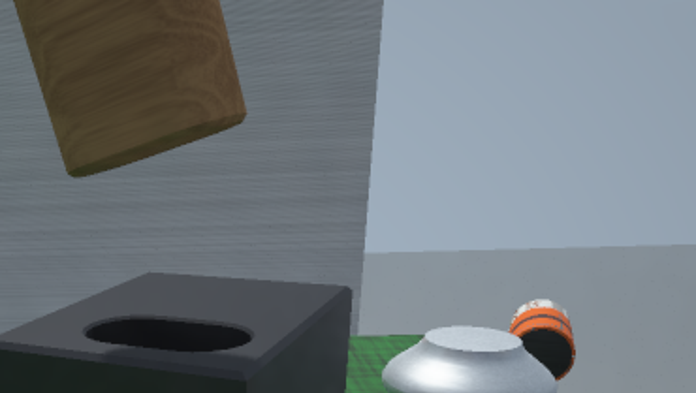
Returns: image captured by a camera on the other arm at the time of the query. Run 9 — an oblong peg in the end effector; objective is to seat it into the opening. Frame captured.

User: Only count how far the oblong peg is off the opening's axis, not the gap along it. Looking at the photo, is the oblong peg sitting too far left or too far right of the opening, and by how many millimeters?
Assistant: Too far left, 1.4 mm

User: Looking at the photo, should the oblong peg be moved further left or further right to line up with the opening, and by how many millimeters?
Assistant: Further right, 1.4 mm

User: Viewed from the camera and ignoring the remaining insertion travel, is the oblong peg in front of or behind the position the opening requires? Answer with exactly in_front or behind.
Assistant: in_front

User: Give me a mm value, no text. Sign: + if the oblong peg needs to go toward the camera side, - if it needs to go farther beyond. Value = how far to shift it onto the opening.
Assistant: -4.9

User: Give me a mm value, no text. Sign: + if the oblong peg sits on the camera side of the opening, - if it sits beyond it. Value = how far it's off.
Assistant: 4.9

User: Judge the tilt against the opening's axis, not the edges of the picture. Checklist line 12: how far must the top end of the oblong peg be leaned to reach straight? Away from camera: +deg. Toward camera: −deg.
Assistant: -7°

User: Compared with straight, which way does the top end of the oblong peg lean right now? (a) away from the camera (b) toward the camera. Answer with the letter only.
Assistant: a

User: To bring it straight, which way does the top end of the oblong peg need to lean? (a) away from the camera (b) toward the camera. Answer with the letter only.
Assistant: b

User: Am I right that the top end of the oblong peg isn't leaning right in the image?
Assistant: Yes

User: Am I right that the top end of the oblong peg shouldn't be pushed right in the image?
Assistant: No
